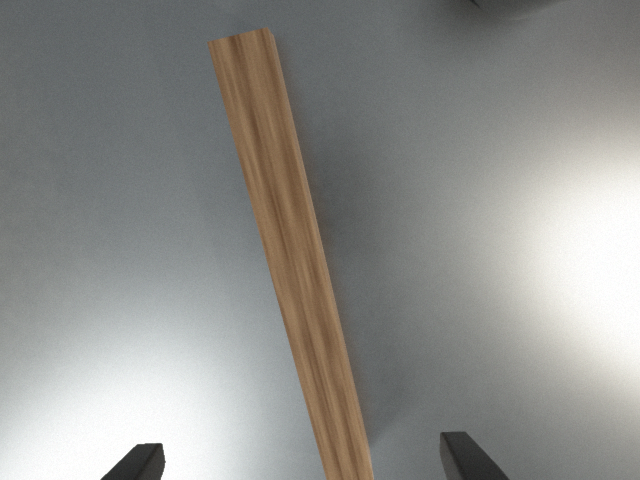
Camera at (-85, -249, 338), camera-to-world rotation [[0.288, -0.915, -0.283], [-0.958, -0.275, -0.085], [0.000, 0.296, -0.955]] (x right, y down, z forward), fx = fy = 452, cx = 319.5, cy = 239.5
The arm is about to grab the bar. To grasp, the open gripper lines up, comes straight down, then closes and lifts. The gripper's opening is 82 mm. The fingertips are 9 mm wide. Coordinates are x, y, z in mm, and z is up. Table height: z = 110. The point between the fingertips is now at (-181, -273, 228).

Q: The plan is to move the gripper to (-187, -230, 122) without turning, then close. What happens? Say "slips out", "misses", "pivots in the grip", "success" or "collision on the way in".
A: collision on the way in

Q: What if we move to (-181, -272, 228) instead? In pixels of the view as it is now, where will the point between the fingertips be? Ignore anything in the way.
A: (299, 447)

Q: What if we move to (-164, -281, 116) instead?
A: (334, 268)

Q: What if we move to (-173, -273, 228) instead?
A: (309, 424)

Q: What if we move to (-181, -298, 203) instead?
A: (372, 413)

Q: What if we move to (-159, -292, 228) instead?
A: (386, 402)

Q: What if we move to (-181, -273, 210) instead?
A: (303, 409)

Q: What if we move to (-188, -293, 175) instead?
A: (348, 378)
